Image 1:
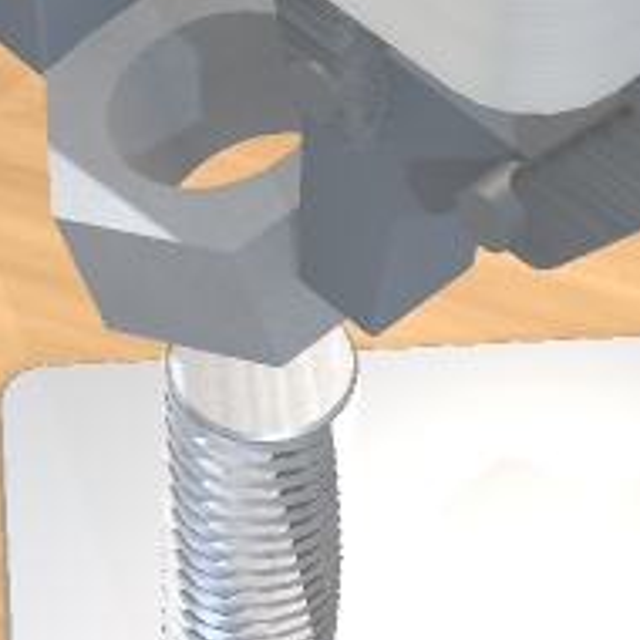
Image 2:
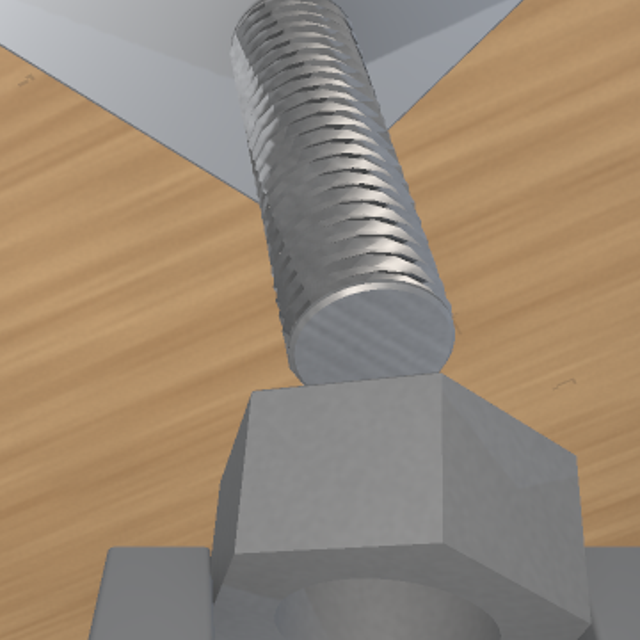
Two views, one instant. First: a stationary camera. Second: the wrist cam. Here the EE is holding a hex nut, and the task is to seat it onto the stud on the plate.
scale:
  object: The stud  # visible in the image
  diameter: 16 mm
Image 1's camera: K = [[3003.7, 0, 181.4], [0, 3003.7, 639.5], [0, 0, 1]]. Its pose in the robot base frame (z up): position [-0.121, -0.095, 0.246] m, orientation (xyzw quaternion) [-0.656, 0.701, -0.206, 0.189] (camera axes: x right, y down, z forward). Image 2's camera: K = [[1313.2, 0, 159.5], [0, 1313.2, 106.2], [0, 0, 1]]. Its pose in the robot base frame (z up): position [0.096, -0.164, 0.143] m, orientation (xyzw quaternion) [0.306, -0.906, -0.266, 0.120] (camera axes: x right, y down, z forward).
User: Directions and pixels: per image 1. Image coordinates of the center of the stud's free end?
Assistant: (261, 360)
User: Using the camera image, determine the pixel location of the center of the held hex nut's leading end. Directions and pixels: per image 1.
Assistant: (265, 218)
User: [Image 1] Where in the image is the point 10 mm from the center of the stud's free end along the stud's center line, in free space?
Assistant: (265, 279)
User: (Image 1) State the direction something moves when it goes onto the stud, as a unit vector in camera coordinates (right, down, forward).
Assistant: [-0.01, 0.54, 0.84]
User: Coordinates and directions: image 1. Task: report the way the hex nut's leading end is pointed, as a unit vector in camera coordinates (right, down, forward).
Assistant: [0.27, 0.52, 0.81]
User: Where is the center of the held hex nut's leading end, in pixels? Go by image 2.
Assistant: (389, 466)
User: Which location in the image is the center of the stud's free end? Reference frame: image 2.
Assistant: (373, 348)
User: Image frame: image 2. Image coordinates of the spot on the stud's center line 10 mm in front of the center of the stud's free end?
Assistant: (395, 431)
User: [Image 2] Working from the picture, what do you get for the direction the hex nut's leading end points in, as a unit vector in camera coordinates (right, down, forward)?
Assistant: [0.14, -0.71, 0.69]
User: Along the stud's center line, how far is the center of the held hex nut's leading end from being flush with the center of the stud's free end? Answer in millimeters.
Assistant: 14.8 mm
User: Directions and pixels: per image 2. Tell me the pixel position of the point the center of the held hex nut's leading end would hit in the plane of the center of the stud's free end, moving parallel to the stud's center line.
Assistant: (357, 339)
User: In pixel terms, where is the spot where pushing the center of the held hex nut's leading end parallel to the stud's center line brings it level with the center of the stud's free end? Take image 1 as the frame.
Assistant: (259, 340)
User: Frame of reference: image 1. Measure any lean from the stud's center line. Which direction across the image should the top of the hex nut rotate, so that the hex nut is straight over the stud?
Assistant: Right
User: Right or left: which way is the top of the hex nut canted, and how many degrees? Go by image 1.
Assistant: Left, 16.2 degrees
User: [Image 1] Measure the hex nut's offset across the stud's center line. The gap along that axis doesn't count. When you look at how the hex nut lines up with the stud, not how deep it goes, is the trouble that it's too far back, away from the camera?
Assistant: Yes
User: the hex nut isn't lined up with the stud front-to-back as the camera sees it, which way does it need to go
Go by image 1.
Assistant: forward, toward the camera
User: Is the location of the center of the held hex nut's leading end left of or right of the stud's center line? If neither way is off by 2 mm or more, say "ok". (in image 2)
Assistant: ok
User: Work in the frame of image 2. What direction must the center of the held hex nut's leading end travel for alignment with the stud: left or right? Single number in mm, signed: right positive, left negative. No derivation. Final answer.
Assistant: 1.2
